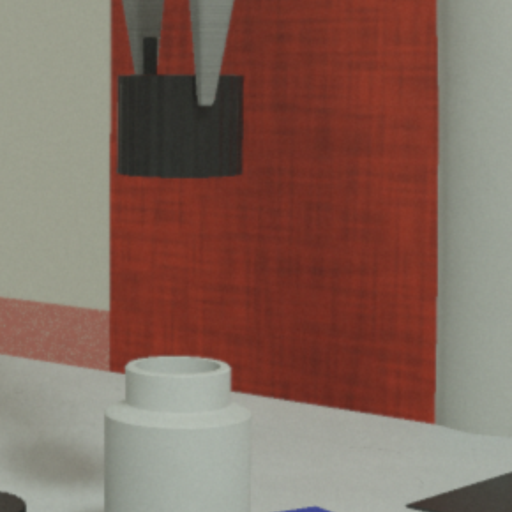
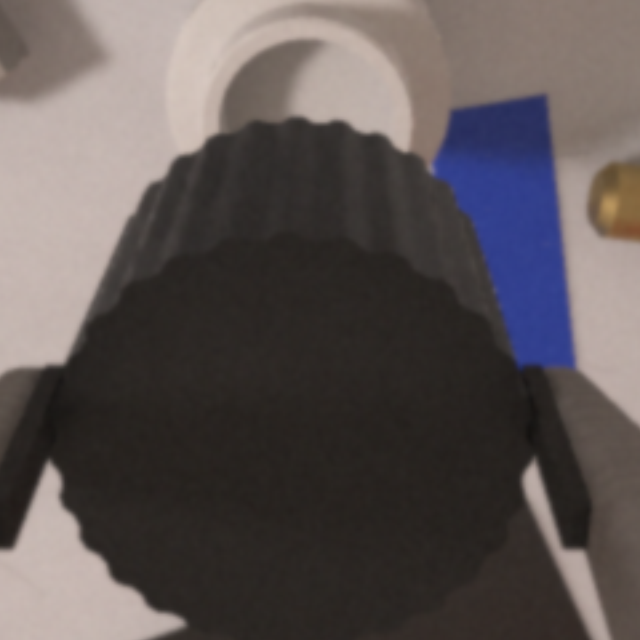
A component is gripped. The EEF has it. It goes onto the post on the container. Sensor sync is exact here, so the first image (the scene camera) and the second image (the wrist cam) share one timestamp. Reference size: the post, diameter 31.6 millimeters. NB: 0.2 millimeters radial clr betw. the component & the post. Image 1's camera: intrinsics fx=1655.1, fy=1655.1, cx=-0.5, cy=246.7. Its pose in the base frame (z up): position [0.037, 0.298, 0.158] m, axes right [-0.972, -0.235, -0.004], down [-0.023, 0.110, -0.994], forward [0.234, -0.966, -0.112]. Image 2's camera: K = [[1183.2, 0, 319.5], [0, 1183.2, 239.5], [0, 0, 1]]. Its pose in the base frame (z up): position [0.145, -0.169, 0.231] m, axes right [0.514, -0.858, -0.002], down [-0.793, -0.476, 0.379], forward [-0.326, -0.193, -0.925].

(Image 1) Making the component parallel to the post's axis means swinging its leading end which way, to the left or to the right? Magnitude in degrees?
0°
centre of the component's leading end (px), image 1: (179, 173)
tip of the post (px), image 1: (177, 365)
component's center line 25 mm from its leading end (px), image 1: (180, 89)
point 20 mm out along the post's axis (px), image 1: (178, 299)
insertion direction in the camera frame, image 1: [0.00, 0.99, 0.11]
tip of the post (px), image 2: (307, 126)
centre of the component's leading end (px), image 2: (300, 296)
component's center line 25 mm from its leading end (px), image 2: (292, 428)
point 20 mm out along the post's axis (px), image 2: (305, 171)
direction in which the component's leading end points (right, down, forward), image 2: [0.01, -0.38, 0.93]
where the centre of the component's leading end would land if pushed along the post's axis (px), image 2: (307, 126)
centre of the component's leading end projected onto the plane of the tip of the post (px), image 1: (177, 365)
